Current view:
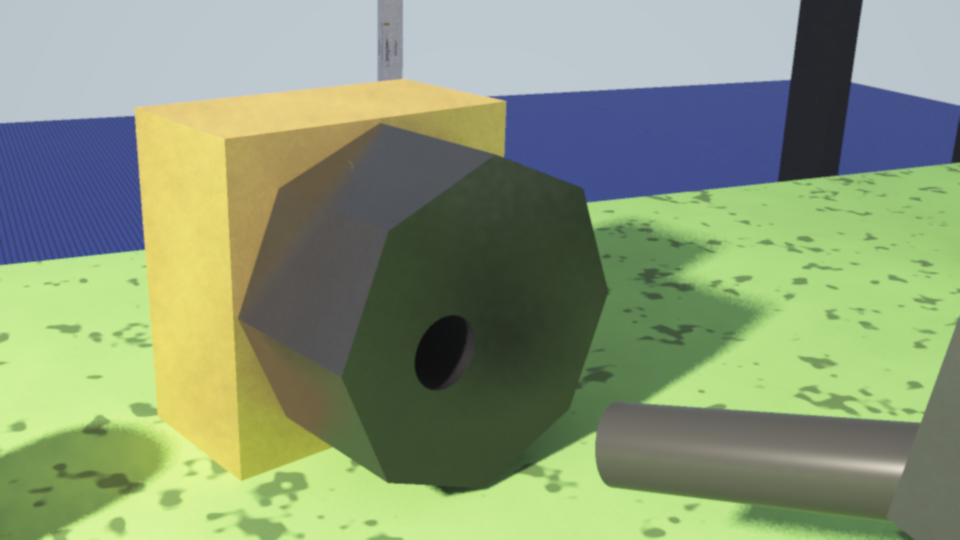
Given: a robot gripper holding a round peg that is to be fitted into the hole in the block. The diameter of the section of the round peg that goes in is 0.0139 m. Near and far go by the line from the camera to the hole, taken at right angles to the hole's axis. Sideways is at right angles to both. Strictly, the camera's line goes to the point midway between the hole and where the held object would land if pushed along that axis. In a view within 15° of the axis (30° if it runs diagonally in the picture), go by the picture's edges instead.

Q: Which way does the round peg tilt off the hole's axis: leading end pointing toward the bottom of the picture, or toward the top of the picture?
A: down

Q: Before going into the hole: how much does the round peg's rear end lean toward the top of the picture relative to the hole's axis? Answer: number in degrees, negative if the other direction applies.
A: 18

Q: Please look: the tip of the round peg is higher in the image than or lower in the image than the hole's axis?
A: lower

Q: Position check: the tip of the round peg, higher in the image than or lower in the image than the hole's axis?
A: lower

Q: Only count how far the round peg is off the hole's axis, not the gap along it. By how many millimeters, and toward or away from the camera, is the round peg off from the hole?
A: 1 mm toward the camera.

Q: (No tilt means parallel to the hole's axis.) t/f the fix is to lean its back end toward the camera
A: true

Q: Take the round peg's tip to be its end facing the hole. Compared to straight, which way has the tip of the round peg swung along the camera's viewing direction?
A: Toward the camera
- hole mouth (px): [445, 353]
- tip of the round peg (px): [616, 444]
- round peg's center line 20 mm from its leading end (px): [733, 455]
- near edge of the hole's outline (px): [420, 340]
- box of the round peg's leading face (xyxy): [594, 401, 636, 487]
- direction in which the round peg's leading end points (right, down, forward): [-0.81, 0.01, 0.59]
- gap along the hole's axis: 45 mm
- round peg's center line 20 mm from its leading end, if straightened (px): [718, 494]
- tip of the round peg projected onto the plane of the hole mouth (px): [438, 356]
